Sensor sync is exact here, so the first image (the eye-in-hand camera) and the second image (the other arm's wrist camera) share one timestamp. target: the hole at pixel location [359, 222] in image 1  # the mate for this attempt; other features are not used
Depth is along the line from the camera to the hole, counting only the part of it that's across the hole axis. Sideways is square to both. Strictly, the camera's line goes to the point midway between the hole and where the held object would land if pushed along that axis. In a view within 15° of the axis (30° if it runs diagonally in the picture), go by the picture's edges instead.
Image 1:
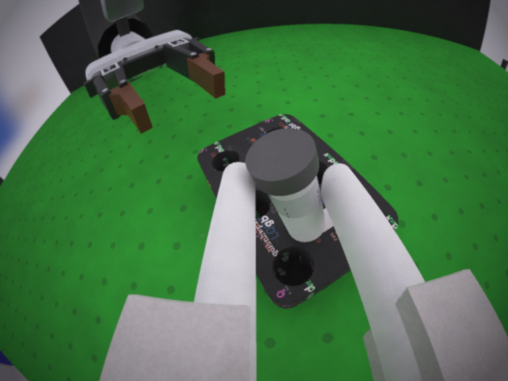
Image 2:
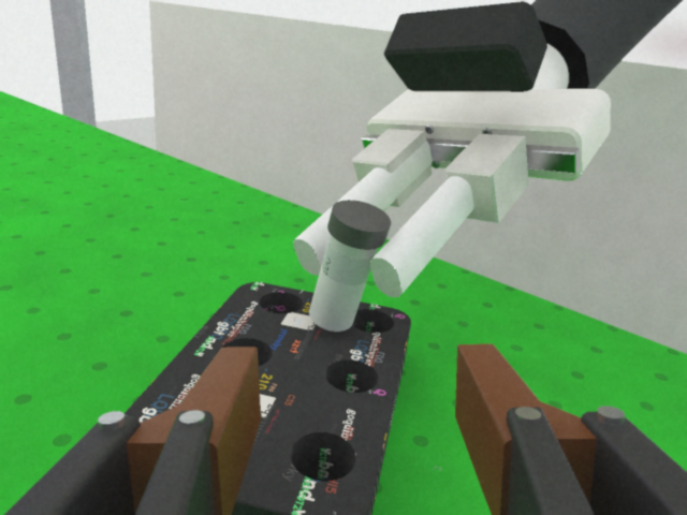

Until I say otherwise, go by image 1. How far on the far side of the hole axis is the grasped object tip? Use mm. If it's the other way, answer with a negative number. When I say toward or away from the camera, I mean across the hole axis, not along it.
-15.4

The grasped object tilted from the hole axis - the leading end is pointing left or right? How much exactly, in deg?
right, 11 deg
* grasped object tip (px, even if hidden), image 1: [306, 224]
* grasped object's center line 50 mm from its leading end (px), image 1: [284, 163]
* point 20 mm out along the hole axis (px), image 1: [368, 204]
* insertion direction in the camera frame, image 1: [0.16, 0.59, 0.79]
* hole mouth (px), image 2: [281, 302]
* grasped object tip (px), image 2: [330, 317]
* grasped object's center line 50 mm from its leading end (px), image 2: [357, 228]
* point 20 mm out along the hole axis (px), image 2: [283, 267]
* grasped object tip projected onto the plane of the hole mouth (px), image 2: [329, 328]
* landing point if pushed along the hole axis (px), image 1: [306, 229]
